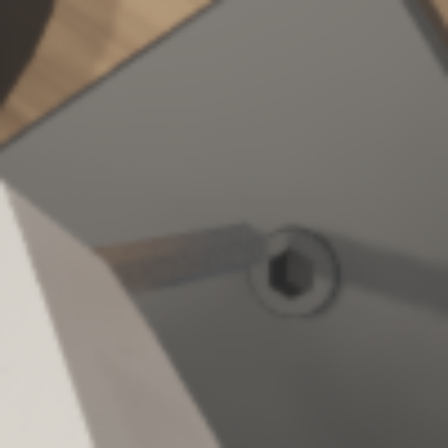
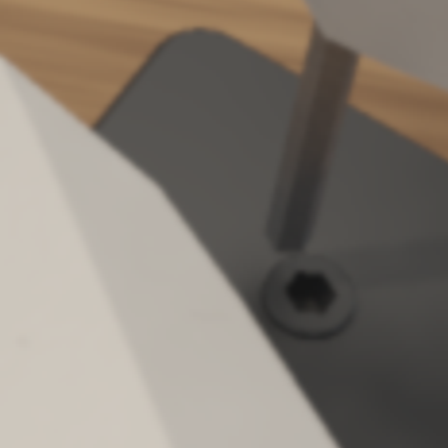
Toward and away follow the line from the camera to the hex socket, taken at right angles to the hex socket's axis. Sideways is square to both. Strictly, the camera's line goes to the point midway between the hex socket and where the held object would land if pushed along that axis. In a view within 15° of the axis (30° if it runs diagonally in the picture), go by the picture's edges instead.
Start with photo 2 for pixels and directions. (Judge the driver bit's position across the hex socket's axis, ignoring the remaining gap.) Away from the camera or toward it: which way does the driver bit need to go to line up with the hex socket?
toward
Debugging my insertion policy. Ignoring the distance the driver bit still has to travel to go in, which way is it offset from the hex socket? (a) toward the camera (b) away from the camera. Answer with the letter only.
b
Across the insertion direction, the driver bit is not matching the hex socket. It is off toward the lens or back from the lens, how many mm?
Back from the lens, 1 mm.
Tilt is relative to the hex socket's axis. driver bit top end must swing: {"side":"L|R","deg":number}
{"side":"R","deg":3}
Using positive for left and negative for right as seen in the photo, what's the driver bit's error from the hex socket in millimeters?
+4 mm
